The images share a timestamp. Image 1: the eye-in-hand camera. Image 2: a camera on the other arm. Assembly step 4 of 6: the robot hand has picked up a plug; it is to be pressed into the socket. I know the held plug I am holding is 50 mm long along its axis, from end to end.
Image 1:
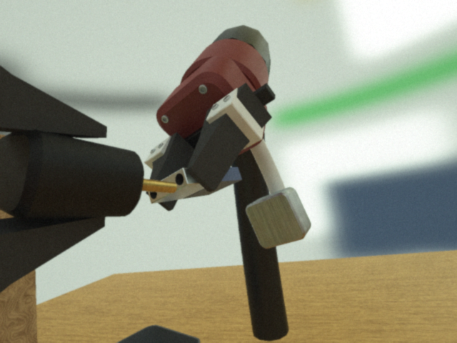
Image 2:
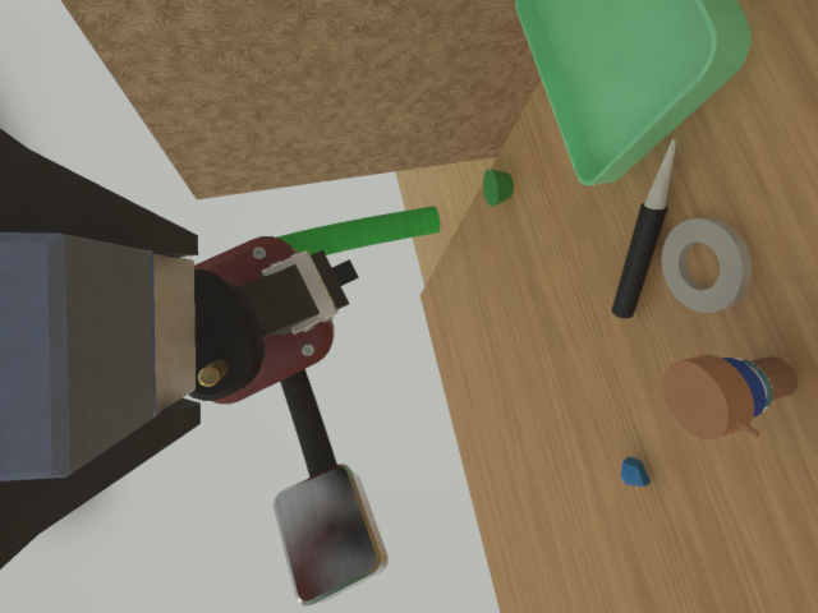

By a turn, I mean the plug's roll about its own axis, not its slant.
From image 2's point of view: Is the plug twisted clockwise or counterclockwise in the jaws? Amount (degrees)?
0 degrees
